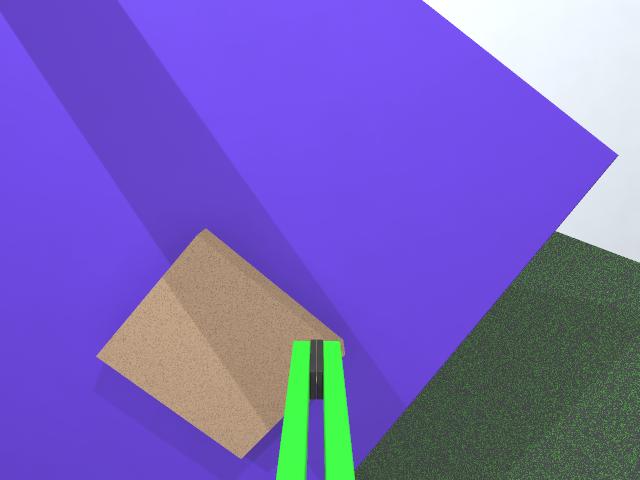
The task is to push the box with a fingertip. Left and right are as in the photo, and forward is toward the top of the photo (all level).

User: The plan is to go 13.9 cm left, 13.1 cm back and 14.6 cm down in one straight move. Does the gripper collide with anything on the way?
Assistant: No.
